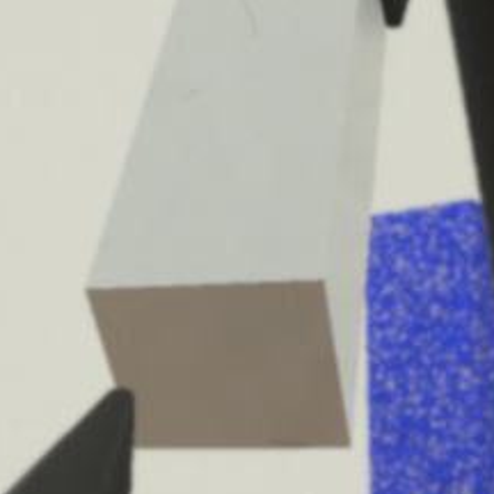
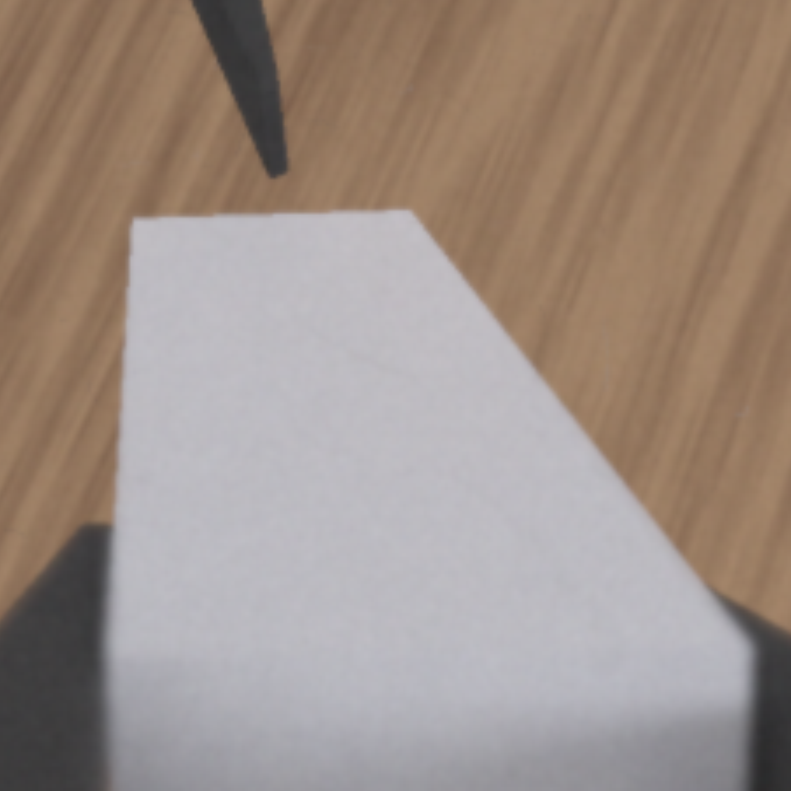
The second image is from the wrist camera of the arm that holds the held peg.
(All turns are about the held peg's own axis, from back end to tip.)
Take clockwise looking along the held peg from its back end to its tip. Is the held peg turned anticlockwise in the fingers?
yes

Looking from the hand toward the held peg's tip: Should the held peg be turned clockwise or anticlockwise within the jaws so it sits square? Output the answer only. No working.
clockwise

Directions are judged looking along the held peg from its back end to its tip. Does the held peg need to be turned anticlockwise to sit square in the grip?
no

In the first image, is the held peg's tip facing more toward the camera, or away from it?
toward

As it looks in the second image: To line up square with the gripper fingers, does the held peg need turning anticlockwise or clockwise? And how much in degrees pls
clockwise, 4.1 deg
